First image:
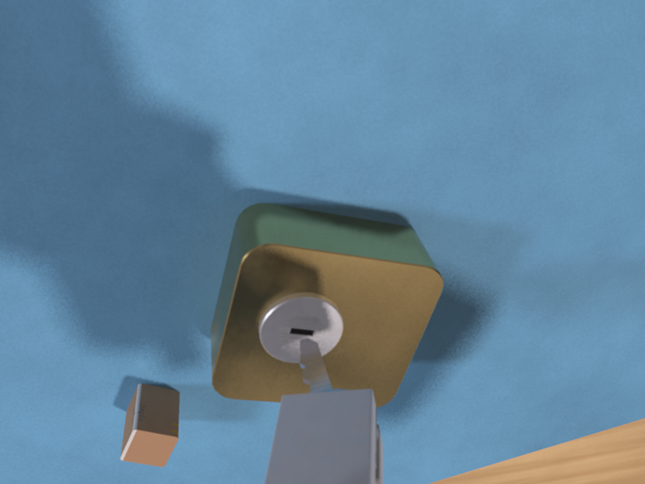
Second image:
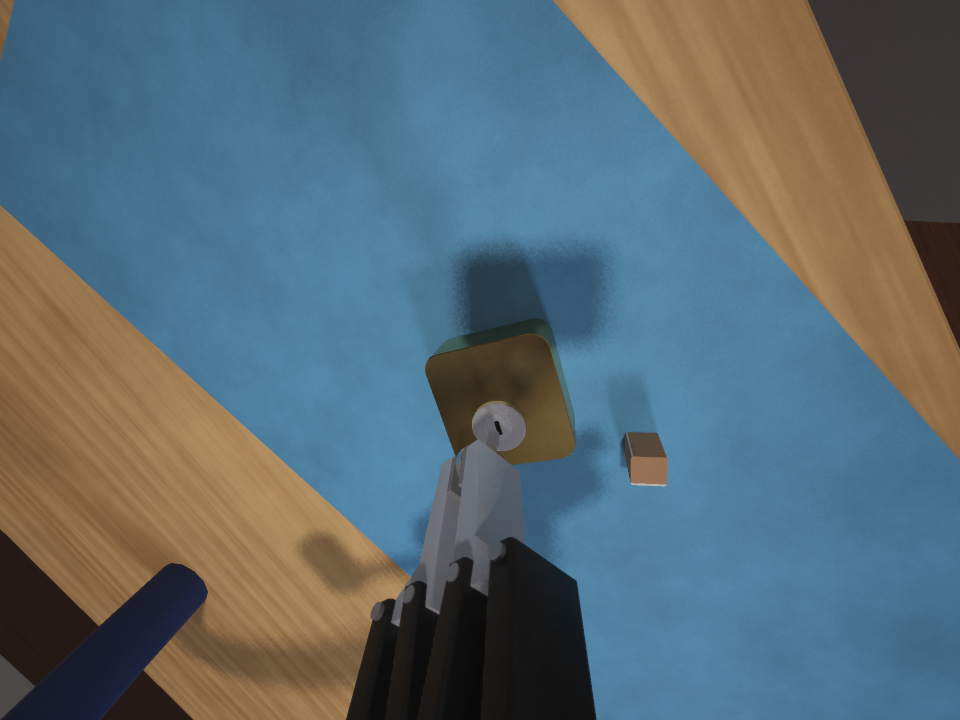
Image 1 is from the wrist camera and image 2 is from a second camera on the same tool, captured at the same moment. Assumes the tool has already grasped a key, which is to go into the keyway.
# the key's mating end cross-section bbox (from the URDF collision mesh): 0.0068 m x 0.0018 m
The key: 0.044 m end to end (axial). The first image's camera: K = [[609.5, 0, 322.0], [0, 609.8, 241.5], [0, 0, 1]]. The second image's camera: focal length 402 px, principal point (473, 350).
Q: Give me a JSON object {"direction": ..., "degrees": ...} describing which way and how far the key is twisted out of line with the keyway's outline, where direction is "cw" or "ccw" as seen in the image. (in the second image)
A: {"direction": "ccw", "degrees": 26}
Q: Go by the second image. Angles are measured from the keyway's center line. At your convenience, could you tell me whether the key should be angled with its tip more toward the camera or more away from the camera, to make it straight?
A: Toward
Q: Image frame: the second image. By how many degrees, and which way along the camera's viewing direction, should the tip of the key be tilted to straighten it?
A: 2° toward the camera
